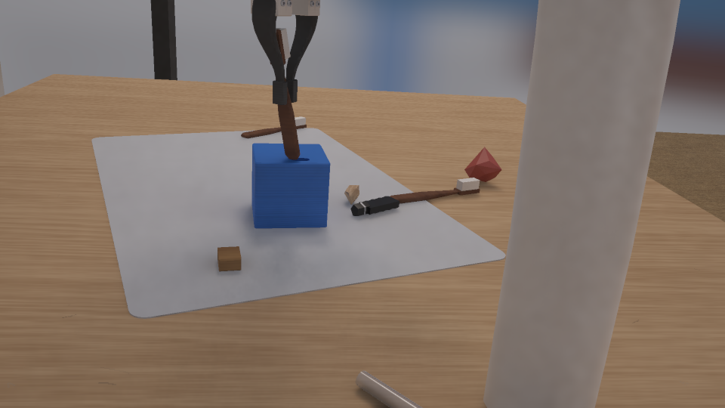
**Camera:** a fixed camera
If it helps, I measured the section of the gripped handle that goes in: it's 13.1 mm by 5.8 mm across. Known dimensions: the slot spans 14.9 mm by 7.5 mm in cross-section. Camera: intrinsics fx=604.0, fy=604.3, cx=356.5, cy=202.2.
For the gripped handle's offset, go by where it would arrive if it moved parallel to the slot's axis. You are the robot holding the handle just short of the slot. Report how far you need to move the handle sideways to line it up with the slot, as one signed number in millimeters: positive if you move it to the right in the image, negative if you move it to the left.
+5.7 mm
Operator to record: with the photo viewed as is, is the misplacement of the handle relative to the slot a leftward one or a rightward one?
Leftward
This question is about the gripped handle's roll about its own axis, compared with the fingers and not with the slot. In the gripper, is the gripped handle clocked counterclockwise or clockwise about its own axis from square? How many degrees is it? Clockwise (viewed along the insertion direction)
Can't tell exactly from this view: probably between 22 degrees clockwise and 7 degrees counterclockwise. I'd look again from closer, or from another side.
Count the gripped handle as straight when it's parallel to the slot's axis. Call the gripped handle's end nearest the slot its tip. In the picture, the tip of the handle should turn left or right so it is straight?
left
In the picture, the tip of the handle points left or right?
right
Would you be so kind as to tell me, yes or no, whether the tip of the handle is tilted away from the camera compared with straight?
Yes
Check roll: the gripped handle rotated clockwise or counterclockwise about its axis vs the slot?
Clockwise
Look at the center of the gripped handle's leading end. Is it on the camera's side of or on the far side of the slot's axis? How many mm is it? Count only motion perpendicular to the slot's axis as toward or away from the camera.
Unclear from this view: somewhere between 8.0 mm to the camera's side and 4.0 mm to the far side. I'd look again from closer, or from another side.
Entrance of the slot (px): (300, 159)
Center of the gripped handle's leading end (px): (293, 158)
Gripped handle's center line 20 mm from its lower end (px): (289, 135)
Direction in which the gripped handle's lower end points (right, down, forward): [0.09, 0.86, 0.50]
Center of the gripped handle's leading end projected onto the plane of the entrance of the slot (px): (293, 159)
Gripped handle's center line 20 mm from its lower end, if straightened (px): (294, 134)
